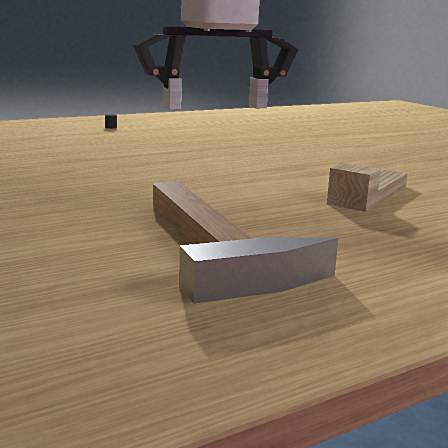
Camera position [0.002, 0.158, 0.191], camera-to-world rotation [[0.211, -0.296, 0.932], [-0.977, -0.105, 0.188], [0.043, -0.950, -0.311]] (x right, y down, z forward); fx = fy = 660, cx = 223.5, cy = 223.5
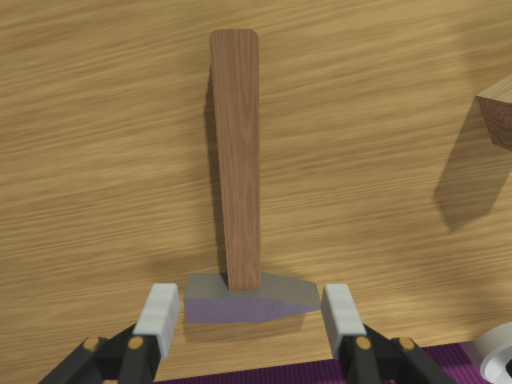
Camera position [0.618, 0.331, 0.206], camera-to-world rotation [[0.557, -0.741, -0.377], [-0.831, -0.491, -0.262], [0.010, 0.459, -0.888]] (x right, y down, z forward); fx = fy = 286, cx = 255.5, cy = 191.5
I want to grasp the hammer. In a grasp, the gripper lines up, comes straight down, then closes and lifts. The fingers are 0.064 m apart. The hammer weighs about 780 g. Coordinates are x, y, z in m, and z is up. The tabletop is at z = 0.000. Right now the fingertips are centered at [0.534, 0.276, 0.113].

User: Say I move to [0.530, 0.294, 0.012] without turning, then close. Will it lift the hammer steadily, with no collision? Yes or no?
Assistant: No

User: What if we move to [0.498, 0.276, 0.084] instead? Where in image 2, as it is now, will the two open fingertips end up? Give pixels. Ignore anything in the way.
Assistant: [162, 294] and [272, 294]
